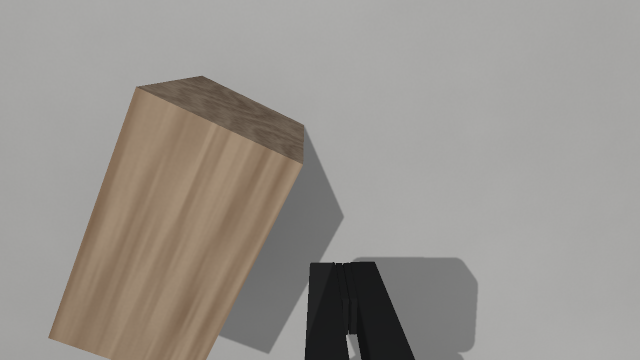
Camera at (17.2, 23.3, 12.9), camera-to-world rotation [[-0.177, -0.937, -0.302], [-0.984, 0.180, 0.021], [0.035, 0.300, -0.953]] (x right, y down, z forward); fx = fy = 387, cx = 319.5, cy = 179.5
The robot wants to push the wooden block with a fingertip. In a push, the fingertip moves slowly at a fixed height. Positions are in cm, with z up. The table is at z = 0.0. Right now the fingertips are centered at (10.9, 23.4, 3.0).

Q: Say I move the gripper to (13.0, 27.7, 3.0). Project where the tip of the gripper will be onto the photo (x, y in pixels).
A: (181, 241)

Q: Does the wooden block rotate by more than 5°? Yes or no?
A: Yes

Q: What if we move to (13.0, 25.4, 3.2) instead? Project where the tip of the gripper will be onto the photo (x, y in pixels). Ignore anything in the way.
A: (261, 230)
